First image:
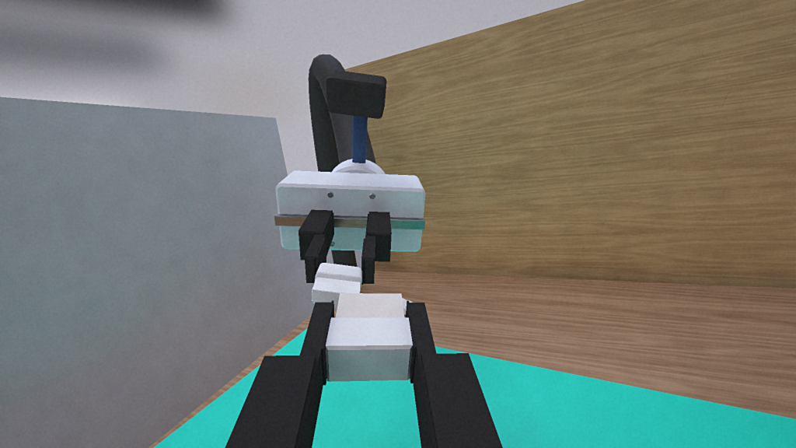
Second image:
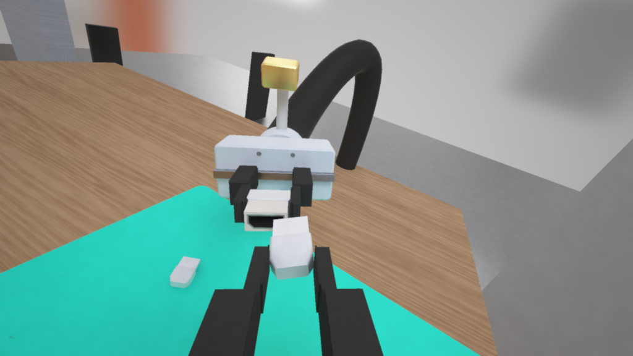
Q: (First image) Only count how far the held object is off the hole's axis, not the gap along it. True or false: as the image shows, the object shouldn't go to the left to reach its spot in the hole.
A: True

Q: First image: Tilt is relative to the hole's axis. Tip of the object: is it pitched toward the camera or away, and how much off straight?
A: Toward, 13°

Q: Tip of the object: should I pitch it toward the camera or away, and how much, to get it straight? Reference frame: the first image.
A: Away, 13°
